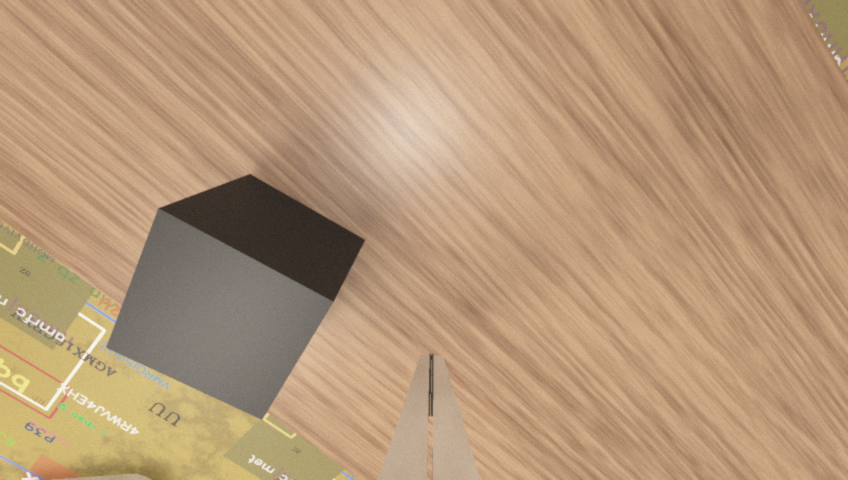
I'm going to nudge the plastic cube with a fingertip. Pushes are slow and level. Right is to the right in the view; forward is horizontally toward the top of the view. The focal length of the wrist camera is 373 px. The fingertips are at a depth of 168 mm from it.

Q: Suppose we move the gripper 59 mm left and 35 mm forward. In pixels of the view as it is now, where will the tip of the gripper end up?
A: (291, 289)

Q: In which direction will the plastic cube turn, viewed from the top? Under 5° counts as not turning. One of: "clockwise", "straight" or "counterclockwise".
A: straight

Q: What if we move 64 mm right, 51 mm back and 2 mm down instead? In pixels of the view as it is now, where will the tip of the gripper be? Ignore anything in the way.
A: (559, 446)
